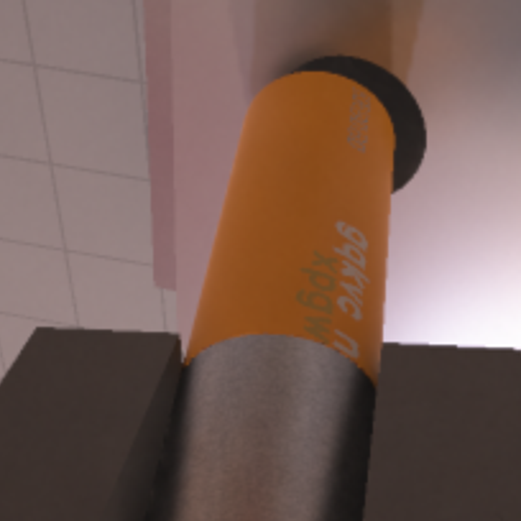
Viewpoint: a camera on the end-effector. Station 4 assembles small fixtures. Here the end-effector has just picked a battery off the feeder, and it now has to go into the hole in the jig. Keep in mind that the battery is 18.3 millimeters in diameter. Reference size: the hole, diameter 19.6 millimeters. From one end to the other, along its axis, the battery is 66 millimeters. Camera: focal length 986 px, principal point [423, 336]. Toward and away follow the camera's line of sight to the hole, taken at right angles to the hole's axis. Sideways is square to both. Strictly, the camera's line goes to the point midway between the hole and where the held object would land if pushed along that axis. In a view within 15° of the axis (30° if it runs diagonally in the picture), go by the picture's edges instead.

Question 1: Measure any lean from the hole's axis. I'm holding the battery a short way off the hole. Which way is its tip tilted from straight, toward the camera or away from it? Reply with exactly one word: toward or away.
toward
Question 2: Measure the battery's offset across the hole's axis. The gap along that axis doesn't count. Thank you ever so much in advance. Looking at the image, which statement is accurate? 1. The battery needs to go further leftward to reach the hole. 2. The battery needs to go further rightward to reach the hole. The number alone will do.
2
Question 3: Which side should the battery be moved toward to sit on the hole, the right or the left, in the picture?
right
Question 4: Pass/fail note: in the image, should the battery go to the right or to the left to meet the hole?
To the right
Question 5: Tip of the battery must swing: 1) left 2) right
2
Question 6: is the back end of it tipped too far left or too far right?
right
